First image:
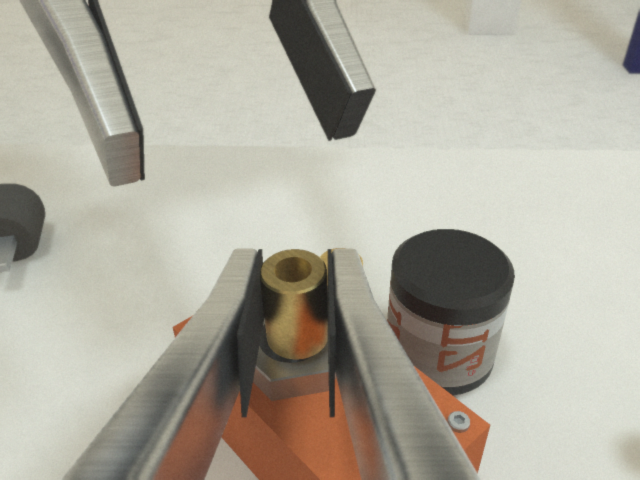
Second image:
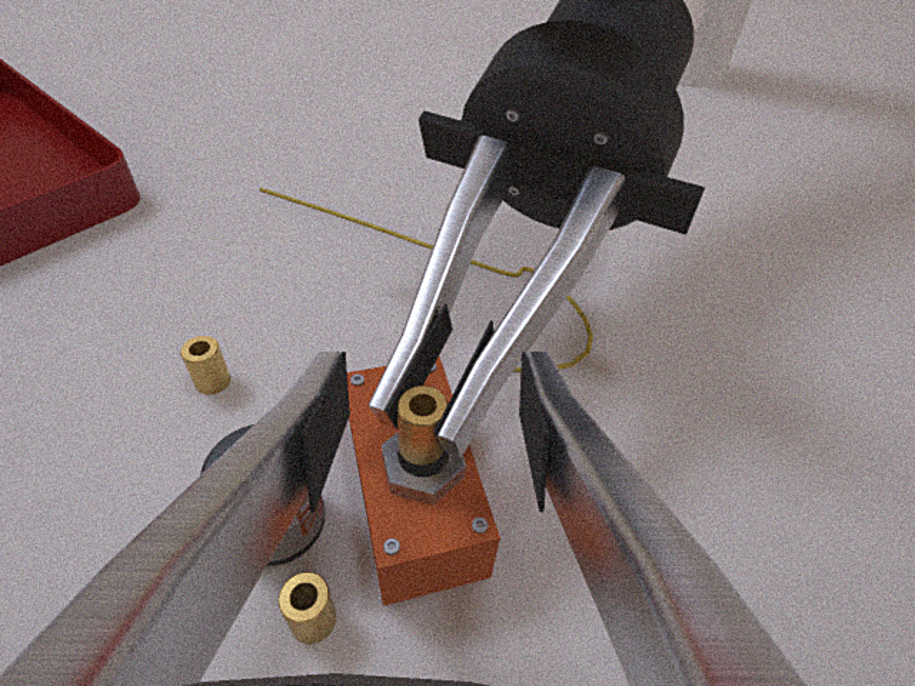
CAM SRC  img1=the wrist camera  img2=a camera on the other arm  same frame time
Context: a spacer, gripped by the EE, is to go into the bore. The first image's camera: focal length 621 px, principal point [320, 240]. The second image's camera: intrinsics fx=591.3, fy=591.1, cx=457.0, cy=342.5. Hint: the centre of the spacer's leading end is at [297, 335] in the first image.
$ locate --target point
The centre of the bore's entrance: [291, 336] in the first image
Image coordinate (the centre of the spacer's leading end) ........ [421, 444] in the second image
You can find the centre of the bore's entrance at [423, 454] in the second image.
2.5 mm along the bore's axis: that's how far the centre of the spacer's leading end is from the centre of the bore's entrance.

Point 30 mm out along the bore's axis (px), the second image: [423, 402]
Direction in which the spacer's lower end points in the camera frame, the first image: [0.02, 0.78, 0.63]
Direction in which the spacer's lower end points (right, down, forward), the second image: [-0.06, 0.67, 0.74]
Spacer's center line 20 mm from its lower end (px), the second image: [422, 410]
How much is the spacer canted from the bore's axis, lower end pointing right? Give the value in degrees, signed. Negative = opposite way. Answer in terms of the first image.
1
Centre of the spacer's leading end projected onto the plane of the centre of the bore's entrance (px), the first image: [297, 342]
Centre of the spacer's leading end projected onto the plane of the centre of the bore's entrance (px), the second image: [421, 448]
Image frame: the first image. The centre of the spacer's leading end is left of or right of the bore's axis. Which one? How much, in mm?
Right, 1.6 mm
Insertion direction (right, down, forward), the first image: [0.01, 0.78, 0.62]
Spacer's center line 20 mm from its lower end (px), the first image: [293, 278]
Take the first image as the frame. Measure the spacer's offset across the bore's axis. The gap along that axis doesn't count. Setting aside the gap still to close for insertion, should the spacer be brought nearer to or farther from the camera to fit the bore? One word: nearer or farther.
farther
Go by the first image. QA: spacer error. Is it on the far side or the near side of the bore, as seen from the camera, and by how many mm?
Near side, 2.0 mm
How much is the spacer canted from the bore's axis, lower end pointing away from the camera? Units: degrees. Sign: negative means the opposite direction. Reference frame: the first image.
1
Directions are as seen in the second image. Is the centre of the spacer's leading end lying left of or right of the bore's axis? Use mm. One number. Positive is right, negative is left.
-0.6
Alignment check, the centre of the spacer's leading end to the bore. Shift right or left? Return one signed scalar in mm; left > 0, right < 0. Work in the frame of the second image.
-0.6
